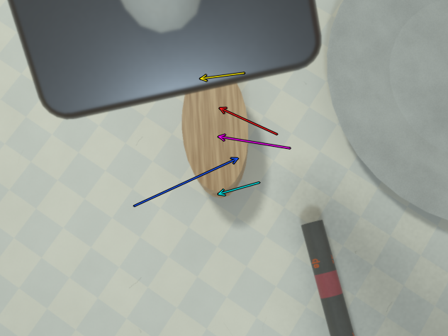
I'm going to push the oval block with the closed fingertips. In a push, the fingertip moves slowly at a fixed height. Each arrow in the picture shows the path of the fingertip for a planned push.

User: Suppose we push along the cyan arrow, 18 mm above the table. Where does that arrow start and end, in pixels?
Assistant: From (259, 182) to (218, 194)

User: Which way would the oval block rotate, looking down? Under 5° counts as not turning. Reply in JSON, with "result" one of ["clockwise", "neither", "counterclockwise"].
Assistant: {"result": "clockwise"}
